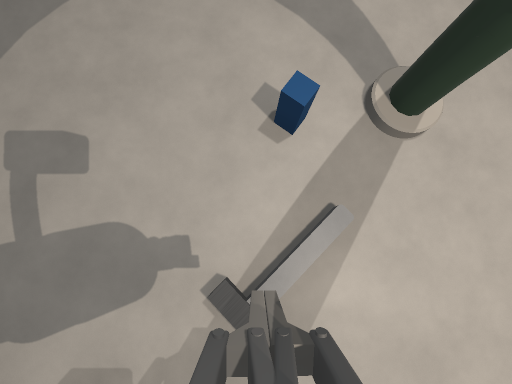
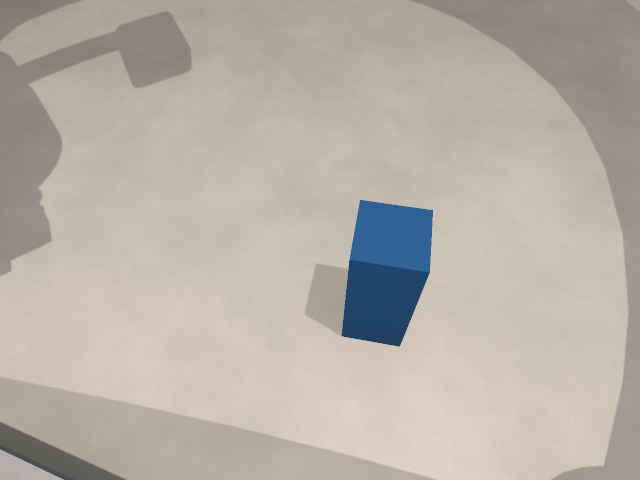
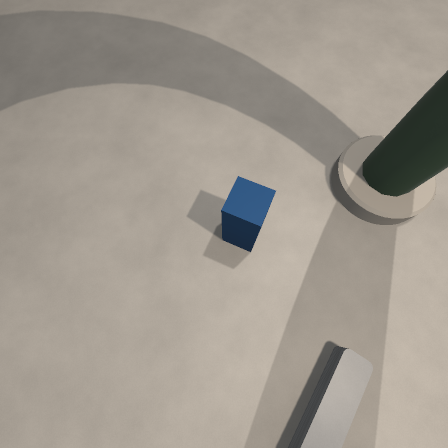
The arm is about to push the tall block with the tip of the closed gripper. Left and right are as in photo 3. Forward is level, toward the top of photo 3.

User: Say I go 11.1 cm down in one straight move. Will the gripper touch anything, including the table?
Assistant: No.
